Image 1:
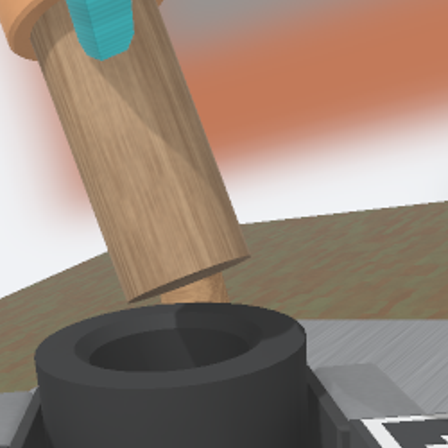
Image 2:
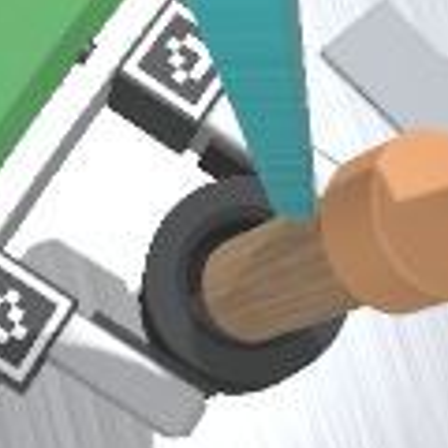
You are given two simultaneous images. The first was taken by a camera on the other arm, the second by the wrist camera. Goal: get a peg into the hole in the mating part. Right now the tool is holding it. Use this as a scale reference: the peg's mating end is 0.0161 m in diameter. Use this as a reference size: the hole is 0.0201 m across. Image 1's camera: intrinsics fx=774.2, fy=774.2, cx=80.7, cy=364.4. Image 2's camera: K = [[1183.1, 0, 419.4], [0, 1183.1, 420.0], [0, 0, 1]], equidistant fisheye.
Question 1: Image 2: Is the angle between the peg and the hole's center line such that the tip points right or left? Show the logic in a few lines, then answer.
Tip at (248, 289)
30 mm back along its center line: (365, 242)
If it were straight, that would be at (278, 250)
The difference has a component of 90.4 px right
At about 7.6 px/mm, that's 90.4 / 7.6 = 11.9 mm
Its back end leans asin(11.9 / 30) = 23° that way, so its tip points left
Answer: left

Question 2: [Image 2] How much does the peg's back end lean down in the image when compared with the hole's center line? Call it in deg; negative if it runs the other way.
-4

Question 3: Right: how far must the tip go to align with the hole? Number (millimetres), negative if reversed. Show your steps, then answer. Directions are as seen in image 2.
Tip at (248, 289), hole at (250, 277)
Gap along the axis ≈ 7.1 mm
Pushed straight in, it lands at (242, 297)
Its miss has a component of 6.7 px left
Scale that way ≈ 6.27 px/mm
Offset = 6.7 / 6.27 = 1.1 mm
Answer: +1.1

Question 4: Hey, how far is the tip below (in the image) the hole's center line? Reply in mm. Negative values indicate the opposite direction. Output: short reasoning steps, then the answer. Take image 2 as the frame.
Tip at (248, 289), hole at (250, 277)
Gap along the axis ≈ 7.1 mm
Pushed straight in, it lands at (242, 297)
Its miss has a component of 19.7 px down in the image
Scale that way ≈ 6.23 px/mm
Offset = 19.7 / 6.23 = 3.2 mm
Answer: +3.2
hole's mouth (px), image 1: (166, 339)
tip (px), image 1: (188, 280)
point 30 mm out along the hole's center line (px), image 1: (145, 87)
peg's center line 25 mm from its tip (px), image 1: (118, 90)
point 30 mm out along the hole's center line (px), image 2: (278, 237)
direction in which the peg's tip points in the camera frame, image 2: [-0.63, 0.12, 0.77]
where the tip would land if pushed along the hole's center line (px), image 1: (192, 335)
